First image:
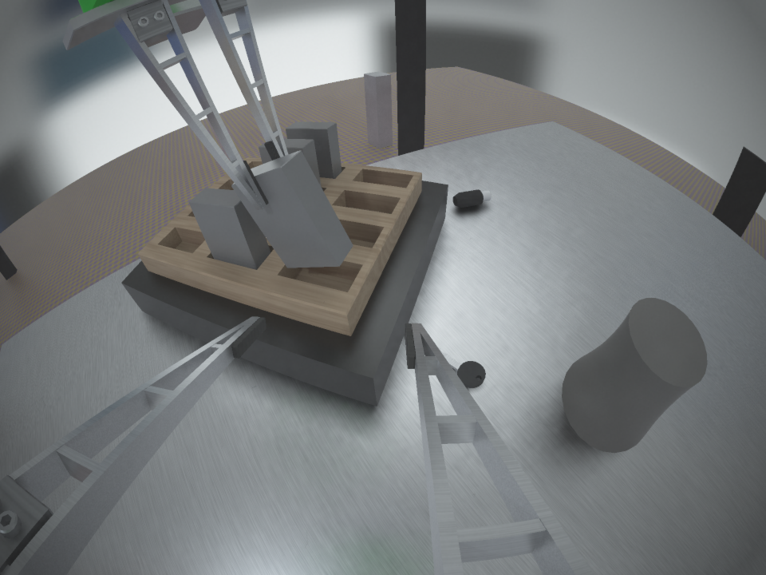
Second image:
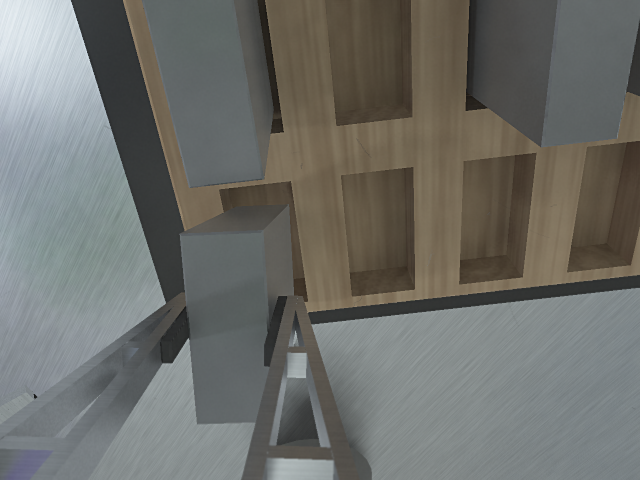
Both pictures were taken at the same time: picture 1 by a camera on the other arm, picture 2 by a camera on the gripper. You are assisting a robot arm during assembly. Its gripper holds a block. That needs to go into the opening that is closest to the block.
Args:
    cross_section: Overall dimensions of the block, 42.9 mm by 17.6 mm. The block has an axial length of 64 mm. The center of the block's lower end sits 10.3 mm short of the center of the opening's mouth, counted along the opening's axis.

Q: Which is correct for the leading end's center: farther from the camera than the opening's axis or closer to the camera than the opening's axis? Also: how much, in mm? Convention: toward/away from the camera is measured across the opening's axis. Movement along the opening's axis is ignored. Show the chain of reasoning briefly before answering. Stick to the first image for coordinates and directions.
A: The first image: leading end at [319, 257], opening at [319, 269]
The second image: leading end at [266, 268], opening at [266, 249]
Let g be the gap along the axis, d the offset away from the first image's camera, and s the offset to the right in the first image
s ≈ 1.5 mm
In the first image it looks 7.2 mm out along the axis: 0.74 g + 0.68 d = 7.2
In the second image it looks 6.4 mm out along the axis: 0.5 g - 0.66 d + 0.56 s = 6.4
Solving: g = 10.3 mm, d = -0.6 mm
=> Closer, 0.6 mm

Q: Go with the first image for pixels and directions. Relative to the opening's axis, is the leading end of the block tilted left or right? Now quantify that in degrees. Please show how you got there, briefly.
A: Leading end at [319, 257]
50 mm back along its center line: [276, 189]
If it were straight, that would be at [303, 185]
The difference has a component of 28.3 px left
At about 1.9 px/mm, that's 28.3 / 1.9 = 14.9 mm
Its tail end leans asin(14.9 / 50) = 17° that way, so its leading end points right
=> Right, 17°

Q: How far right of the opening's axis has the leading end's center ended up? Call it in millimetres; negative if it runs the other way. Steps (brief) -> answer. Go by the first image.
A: Leading end at [319, 257], opening at [319, 269]
Gap along the axis ≈ 10.3 mm
Pushed straight in, it lands at [321, 269]
Its miss has a component of 2.4 px right
Scale that way ≈ 1.59 px/mm
Offset = 2.4 / 1.59 = 1.5 mm
=> 1.5

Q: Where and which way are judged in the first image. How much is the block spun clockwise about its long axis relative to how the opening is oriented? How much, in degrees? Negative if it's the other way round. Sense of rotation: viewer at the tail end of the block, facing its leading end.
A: 4

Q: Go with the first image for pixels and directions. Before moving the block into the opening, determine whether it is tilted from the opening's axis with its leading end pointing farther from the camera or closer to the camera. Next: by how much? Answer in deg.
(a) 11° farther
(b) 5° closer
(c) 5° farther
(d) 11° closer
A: d

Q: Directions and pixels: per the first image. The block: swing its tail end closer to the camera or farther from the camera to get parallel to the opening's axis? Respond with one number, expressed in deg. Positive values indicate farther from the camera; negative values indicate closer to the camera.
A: -11

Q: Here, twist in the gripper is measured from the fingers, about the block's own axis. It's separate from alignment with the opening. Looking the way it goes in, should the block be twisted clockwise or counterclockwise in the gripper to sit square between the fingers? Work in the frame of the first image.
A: It should be twisted clockwise in the gripper.

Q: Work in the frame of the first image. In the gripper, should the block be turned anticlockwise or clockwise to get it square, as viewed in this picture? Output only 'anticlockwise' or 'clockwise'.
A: clockwise

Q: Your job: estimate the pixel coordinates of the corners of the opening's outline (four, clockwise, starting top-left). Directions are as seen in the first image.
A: [295, 250], [362, 264], [347, 292], [277, 275]

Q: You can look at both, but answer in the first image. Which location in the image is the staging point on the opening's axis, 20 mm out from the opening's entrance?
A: [313, 245]

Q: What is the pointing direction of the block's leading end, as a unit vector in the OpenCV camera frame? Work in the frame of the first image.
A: [0.37, 0.69, 0.62]

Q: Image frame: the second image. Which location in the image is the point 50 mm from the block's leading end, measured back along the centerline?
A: [240, 311]

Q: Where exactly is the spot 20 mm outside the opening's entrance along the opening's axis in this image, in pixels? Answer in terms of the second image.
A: [263, 280]

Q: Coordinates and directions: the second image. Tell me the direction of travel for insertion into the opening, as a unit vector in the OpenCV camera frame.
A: [-0.05, -0.48, 0.87]

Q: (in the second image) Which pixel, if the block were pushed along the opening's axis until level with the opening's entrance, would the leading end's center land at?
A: [268, 252]

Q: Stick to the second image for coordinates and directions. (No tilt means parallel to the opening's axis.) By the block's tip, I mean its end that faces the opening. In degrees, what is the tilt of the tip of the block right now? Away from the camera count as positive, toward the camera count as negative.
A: +19°

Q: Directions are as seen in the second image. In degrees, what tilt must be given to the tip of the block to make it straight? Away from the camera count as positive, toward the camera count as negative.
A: -19°
